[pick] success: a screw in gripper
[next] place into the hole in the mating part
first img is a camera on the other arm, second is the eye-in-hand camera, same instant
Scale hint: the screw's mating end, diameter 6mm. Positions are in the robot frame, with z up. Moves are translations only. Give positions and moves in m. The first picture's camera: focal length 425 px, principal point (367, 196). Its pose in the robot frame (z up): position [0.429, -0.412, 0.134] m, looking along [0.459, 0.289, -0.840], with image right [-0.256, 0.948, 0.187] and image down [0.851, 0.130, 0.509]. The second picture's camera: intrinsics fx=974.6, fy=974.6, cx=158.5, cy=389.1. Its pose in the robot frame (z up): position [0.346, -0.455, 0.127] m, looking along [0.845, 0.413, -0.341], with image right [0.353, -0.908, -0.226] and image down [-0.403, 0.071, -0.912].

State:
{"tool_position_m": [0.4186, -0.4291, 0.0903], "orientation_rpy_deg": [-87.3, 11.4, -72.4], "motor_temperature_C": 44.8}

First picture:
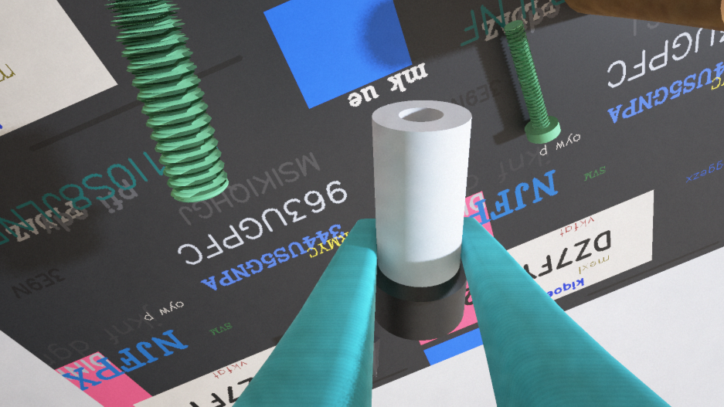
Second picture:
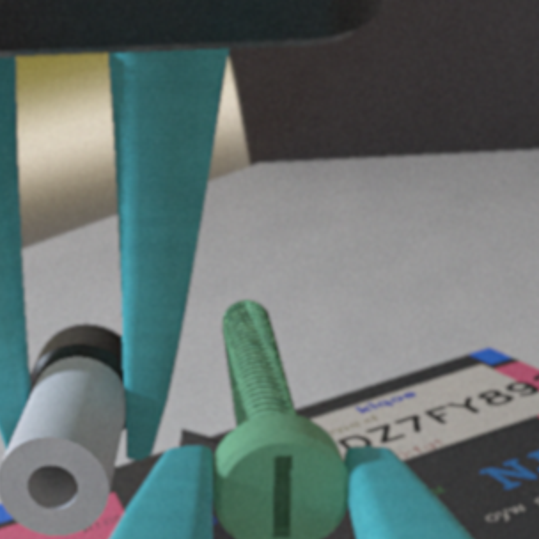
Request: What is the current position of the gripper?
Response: [0.4186, -0.4291, 0.0903]

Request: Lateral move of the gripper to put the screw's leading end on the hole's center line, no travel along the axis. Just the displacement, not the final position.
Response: [-0.0080, 0.0287, -0.0179]

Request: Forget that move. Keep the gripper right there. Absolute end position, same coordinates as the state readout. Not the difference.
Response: [0.4186, -0.4291, 0.0903]
